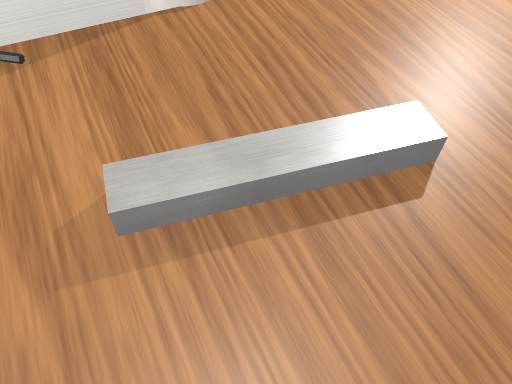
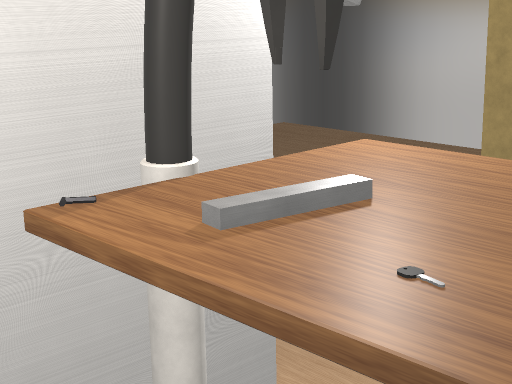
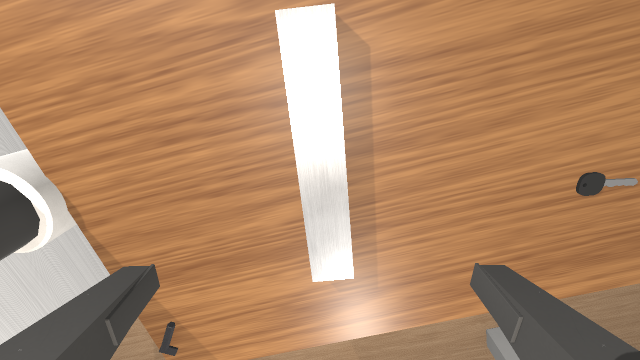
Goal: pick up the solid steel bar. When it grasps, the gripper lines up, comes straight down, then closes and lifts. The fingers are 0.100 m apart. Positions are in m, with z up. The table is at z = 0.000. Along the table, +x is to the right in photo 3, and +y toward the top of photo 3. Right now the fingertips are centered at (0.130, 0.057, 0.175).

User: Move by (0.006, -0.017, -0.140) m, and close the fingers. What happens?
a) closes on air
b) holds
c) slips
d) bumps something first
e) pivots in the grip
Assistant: a
